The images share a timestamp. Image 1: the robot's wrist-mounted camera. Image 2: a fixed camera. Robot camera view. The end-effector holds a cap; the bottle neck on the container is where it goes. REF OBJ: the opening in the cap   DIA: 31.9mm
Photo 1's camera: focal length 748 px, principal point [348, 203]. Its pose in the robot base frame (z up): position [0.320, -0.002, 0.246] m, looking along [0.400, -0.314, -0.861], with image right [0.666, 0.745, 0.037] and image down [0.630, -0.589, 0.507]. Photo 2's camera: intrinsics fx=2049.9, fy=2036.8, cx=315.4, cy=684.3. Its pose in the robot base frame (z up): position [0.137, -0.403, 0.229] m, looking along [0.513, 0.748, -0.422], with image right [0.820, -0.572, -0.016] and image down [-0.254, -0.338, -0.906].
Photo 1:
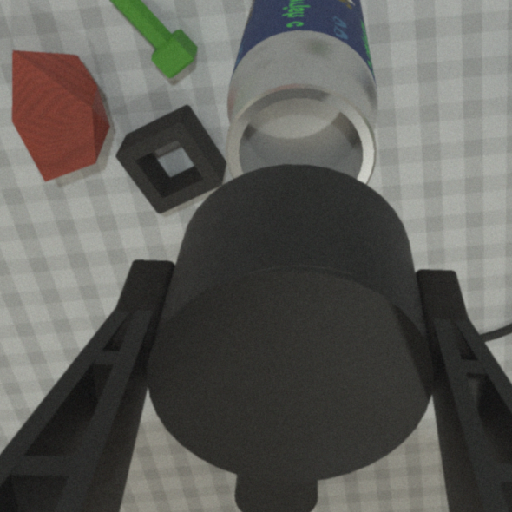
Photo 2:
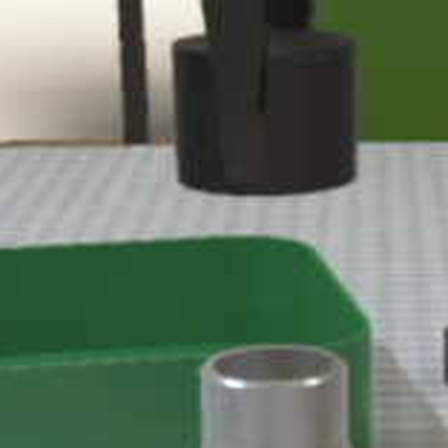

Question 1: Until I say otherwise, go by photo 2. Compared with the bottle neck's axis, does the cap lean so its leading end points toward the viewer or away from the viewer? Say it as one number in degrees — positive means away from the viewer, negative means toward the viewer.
0

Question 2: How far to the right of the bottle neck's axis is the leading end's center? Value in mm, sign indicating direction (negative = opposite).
-0.3

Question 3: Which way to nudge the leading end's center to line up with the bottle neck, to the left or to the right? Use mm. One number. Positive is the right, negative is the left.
0.3
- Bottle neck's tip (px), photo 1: [301, 156]
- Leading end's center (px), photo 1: [296, 264]
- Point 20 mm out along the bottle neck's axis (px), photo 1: [299, 205]
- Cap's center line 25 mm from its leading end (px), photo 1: [292, 375]
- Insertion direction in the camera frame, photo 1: [-0.04, -0.51, 0.86]
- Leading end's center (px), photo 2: [267, 178]
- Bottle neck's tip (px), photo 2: [273, 364]
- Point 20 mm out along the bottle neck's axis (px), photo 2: [271, 270]
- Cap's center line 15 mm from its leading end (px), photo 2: [265, 103]
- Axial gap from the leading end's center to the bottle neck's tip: 38.9 mm
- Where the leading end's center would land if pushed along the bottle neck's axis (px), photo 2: [272, 364]
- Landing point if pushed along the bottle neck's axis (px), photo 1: [301, 154]
